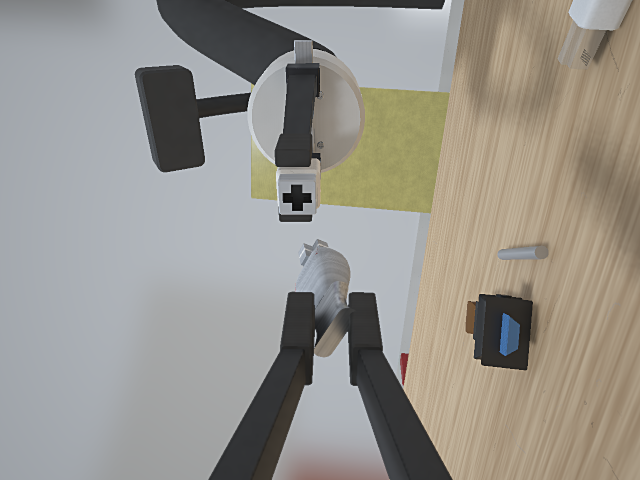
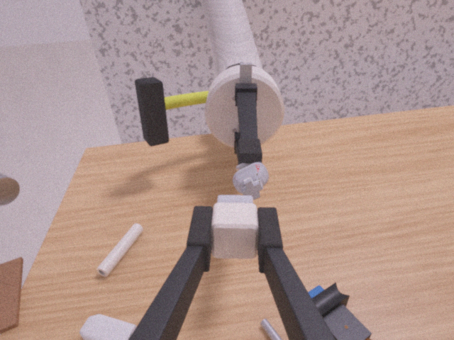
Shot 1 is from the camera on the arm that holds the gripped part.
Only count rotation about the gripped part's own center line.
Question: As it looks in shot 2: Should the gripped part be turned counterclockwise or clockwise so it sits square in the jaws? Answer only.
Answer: Clockwise
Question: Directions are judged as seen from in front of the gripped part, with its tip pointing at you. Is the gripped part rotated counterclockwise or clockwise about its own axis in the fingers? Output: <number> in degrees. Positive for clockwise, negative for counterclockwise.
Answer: -29
